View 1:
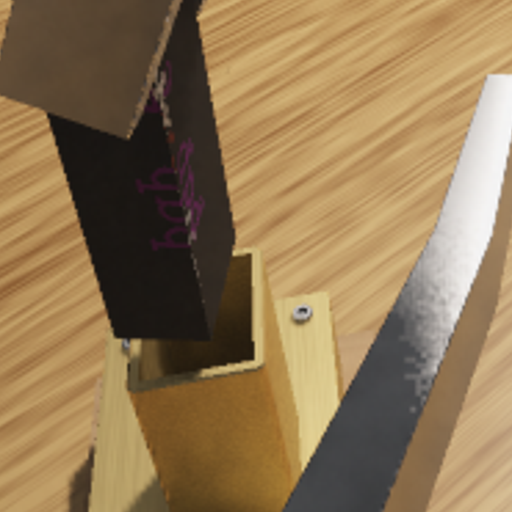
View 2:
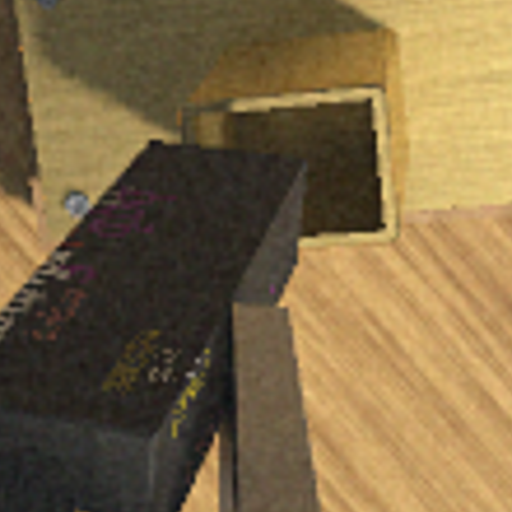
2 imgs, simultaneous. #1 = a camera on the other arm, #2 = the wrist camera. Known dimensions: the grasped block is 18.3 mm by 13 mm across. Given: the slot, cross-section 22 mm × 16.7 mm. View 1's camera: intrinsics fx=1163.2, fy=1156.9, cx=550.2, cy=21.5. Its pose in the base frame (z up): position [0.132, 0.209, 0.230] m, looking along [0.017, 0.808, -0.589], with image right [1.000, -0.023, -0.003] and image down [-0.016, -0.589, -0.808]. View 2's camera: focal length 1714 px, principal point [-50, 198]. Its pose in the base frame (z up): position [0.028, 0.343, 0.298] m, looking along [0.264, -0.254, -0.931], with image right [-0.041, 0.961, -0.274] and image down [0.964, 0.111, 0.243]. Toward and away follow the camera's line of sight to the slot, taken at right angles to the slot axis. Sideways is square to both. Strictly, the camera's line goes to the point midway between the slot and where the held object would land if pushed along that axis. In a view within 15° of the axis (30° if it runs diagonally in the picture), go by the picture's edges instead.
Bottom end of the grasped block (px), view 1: [178, 287]
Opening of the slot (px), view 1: [197, 313]
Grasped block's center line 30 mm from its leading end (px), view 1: [144, 141]
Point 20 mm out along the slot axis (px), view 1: [172, 222]
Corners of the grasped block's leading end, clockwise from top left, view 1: [148, 237], [236, 239], [211, 342], [115, 340]
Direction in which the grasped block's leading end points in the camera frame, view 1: [-0.06, 0.77, 0.64]
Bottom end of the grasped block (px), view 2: [224, 200]
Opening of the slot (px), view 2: [288, 173]
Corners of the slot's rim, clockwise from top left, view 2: [192, 115], [372, 98], [386, 231], [208, 244]
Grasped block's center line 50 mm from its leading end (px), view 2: [119, 361]
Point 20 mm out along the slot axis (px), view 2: [272, 213]
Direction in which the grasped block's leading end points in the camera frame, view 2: [0.33, -0.29, 0.90]
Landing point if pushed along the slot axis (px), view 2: [237, 175]
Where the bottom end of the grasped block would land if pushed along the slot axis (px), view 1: [195, 345]
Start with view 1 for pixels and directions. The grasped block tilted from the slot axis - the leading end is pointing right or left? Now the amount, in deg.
Left, 2 deg
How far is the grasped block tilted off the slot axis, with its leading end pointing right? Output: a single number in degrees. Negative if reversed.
-2
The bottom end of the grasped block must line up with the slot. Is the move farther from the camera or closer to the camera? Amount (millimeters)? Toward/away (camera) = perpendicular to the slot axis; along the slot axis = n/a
Farther, 6.1 mm
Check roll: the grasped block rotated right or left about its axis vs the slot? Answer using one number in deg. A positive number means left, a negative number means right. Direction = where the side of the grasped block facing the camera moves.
+12
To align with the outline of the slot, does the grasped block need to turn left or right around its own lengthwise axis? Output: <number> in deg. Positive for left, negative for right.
-12
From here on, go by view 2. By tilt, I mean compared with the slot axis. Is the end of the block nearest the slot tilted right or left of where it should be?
right
